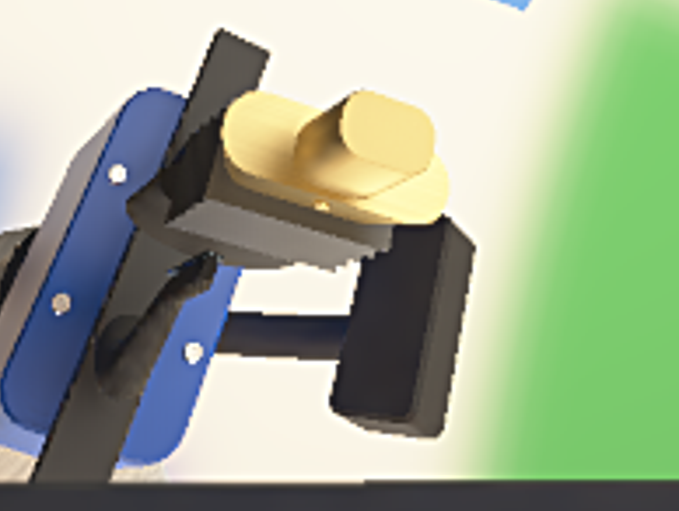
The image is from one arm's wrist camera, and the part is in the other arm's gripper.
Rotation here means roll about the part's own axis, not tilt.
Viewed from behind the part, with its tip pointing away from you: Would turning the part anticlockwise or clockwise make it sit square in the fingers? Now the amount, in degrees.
6° anticlockwise
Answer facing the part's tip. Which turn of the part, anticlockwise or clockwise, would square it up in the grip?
Clockwise
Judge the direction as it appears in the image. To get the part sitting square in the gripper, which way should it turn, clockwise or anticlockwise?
Clockwise
